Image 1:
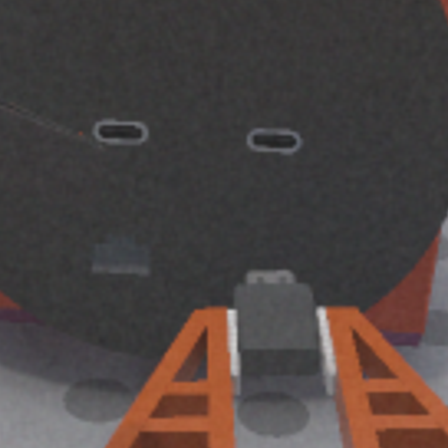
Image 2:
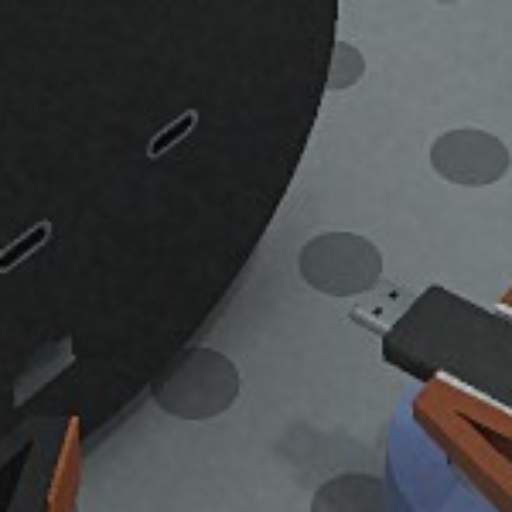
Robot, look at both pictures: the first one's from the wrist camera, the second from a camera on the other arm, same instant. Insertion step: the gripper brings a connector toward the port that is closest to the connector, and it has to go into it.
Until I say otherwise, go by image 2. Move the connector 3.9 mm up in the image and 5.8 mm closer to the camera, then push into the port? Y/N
No. Swing the connector's tail end 6 deg down in the image and 2 deg farther from the camera, pivoting on its tip. Roll it 2 deg clockwise, as seen from its tail end. Then make that move, and guide it straight in.

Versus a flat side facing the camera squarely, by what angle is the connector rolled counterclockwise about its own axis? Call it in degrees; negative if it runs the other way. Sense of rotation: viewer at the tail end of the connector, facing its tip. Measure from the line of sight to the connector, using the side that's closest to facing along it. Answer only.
-33

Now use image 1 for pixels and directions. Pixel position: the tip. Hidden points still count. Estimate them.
(269, 276)

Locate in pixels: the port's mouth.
(274, 140)

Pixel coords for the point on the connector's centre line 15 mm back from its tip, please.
(275, 320)

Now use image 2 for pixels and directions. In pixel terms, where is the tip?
(366, 298)

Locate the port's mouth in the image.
(172, 133)

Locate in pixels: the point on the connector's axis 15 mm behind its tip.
(455, 346)

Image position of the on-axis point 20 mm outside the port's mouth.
(273, 202)

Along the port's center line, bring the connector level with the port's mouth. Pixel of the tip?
(174, 166)

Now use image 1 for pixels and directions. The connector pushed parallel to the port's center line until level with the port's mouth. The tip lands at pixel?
(271, 172)

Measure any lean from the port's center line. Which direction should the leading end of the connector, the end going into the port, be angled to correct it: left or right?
right

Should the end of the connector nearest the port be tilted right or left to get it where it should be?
right
